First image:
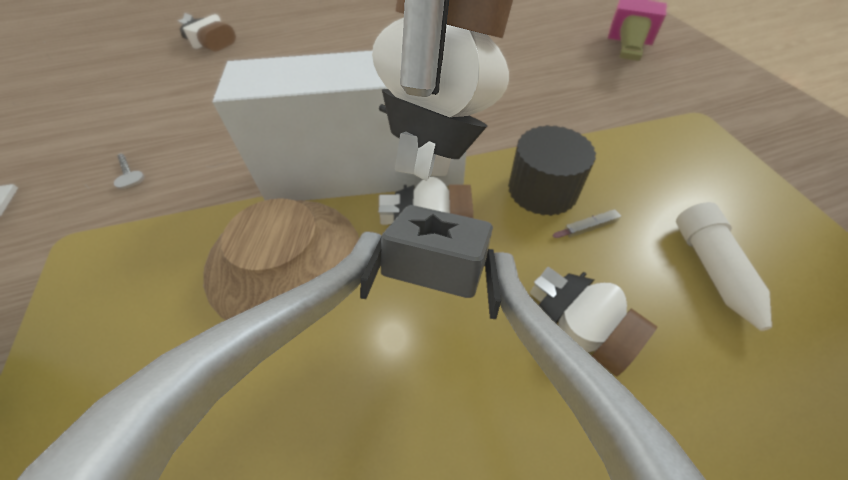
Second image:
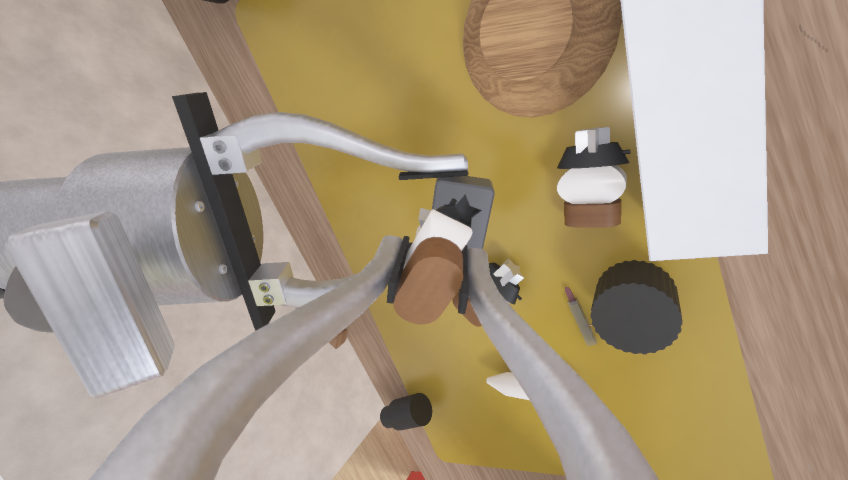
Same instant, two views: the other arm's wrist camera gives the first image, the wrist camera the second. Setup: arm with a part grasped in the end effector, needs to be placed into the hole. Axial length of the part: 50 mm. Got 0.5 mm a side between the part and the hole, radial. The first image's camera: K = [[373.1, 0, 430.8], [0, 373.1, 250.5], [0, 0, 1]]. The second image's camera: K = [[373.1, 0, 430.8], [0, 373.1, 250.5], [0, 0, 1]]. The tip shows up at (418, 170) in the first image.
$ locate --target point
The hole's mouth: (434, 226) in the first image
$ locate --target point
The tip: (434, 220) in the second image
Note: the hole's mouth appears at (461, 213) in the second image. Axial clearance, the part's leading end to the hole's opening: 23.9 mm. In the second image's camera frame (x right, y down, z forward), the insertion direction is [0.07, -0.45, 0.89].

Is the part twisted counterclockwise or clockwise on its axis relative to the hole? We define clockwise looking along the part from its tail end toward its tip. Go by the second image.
Clockwise
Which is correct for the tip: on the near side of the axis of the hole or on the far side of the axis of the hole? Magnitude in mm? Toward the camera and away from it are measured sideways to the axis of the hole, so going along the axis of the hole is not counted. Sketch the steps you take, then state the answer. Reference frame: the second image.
The second image: tip at (434, 220), hole at (461, 213)
The first image: tip at (418, 170), hole at (434, 226)
Let g be the gap along the axis, d the offset away from the second image's camera, and s the offset to the right in the second image
s ≈ -12.3 mm
In the second image it looks 2.9 mm out along the axis: 0.36 g + 0.93 d + 0.09 s = 2.9
In the first image it looks 15.9 mm out along the axis: 0.89 g - 0.07 d + 0.46 s = 15.9
Solving: g = 23.8 mm, d = -4.9 mm
So: 4.9 mm to the near side
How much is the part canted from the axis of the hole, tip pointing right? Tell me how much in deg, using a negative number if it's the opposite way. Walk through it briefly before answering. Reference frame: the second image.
Tip at (434, 220)
30 mm back along its center line: (430, 258)
If it were straight, that would be at (429, 251)
The difference has a component of 1.9 px right
At about 2.74 px/mm, that's 1.9 / 2.74 = 0.7 mm
Its tail end leans asin(0.7 / 30) = 1° that way, so its tip points left
So: -1
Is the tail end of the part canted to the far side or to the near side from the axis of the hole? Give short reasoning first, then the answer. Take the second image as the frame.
If it were straight, the part would be seen about 22° from end-on
It's seen about 28° from end-on
Its tail end leans 28 - 22 = 6° to the far side, so its tip points to the near side
So: Far side
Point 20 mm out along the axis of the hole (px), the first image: (440, 172)
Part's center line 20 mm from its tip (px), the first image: (432, 100)
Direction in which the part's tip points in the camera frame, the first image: [-0.21, 0.83, 0.51]
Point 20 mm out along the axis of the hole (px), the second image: (461, 229)
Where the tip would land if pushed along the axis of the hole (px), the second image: (437, 202)
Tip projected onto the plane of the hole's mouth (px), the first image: (412, 239)
